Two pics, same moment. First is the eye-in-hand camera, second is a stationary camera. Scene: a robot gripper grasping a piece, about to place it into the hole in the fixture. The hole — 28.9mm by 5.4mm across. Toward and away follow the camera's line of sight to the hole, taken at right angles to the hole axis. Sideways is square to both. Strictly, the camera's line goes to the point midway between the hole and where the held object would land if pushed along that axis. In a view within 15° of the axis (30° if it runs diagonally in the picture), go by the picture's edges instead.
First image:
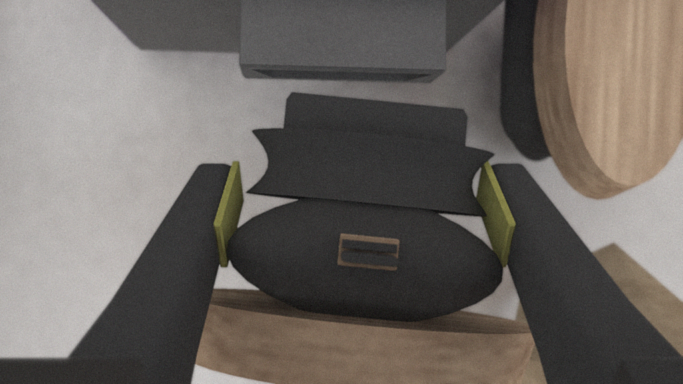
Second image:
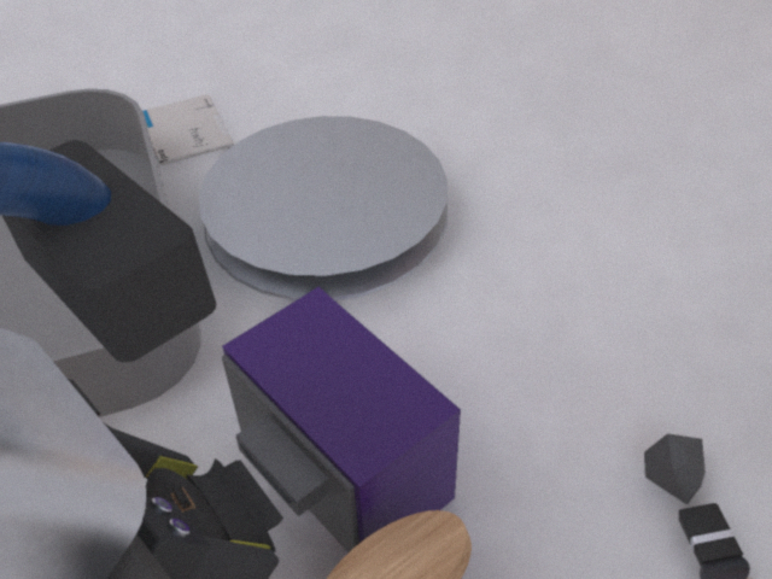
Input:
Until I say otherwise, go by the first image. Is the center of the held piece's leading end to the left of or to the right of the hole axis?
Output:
right
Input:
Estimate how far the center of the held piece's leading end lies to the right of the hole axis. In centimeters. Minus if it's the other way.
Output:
0.56
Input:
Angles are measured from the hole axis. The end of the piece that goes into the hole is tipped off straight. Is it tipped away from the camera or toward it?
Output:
away
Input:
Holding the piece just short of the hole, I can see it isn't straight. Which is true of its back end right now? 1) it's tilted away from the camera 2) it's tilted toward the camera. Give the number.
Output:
2
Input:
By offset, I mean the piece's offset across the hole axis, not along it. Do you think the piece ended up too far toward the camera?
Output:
Yes
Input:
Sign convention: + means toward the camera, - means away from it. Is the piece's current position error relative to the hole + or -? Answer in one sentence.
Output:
The error is +.
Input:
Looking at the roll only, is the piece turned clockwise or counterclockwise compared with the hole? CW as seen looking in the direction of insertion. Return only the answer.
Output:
counterclockwise
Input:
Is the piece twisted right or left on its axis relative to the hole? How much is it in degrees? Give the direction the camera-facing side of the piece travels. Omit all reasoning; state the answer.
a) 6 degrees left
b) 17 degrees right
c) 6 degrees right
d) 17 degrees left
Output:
a
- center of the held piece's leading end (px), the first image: (376, 103)
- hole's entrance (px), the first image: (341, 75)
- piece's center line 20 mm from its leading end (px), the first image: (364, 228)
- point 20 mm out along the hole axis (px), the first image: (341, 198)
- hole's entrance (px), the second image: (265, 475)
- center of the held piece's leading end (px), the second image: (262, 492)
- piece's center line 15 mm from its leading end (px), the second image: (218, 518)
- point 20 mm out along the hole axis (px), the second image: (211, 514)
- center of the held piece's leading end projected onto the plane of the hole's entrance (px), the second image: (275, 483)
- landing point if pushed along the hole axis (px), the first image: (376, 73)
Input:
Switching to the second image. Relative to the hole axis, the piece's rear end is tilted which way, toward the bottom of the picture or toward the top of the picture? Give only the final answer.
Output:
up
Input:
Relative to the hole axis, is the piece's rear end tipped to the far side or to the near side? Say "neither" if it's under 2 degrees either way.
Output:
neither
